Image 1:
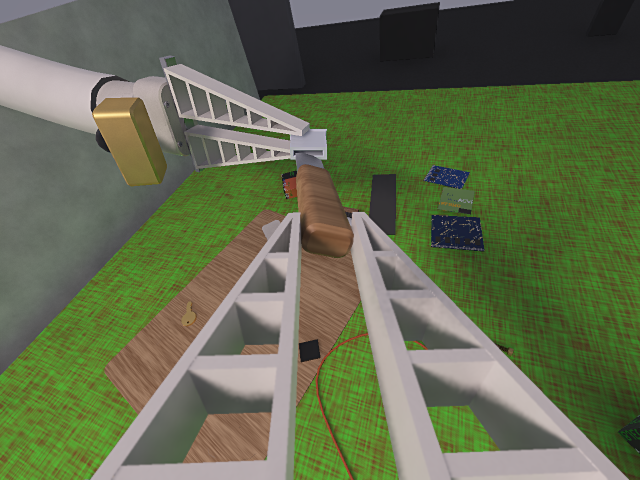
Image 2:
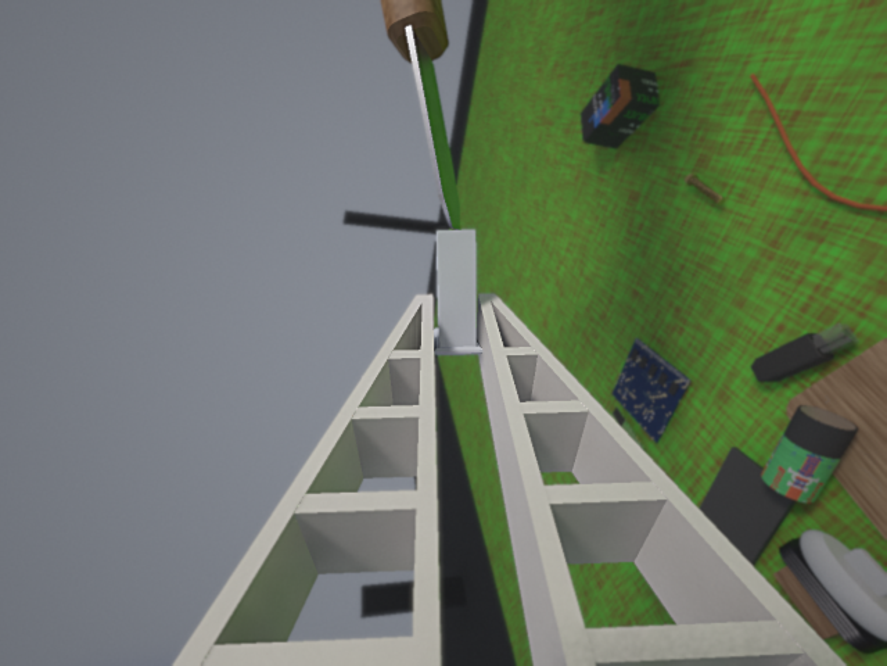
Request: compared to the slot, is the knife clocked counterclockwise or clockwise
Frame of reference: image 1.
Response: clockwise

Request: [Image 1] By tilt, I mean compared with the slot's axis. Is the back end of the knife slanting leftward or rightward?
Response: It slants rightward.

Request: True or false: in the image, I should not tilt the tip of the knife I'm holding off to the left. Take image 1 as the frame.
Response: True

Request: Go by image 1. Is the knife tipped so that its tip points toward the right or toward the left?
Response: Its tip points toward the left.

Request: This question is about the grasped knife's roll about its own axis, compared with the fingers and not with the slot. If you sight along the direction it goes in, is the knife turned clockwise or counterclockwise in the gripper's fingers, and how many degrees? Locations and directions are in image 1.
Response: Clockwise, 17 degrees

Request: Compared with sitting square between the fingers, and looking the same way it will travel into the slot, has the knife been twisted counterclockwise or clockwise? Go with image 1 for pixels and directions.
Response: clockwise

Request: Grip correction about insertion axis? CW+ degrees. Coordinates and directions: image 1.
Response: -17°

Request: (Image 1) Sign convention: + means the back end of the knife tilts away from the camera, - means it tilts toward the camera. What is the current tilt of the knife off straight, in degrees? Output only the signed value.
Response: -10

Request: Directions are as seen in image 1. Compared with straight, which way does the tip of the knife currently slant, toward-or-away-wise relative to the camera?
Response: Away from the camera

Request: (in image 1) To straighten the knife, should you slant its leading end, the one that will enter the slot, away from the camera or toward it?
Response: toward
